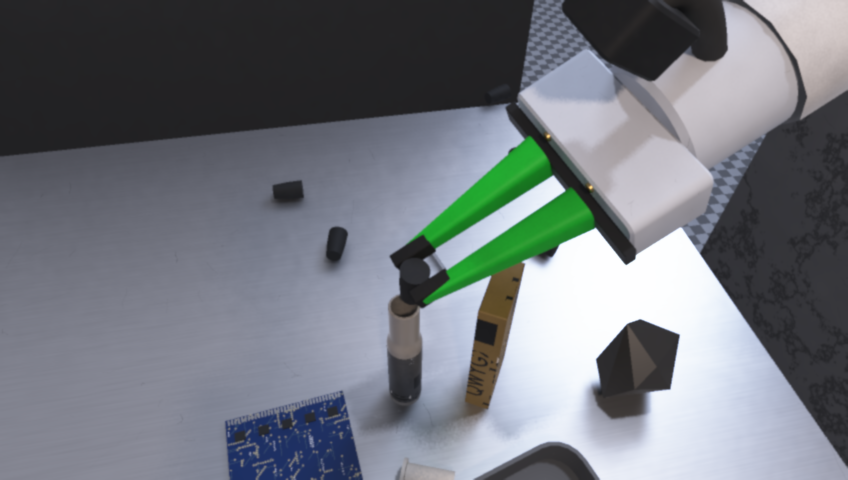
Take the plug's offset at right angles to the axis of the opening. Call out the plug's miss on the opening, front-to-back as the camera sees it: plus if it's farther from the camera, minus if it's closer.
+1.7 mm

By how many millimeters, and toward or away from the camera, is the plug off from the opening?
1.7 mm away from the camera.

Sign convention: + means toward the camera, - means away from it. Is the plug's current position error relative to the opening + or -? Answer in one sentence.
The error is -.

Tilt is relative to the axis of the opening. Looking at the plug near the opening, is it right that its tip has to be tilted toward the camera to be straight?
Yes

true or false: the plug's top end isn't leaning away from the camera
true

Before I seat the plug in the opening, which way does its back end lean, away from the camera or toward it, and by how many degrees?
Toward the camera, by 7.8 degrees.

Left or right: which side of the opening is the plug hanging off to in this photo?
right

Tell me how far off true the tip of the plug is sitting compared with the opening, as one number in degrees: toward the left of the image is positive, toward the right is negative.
4.1°
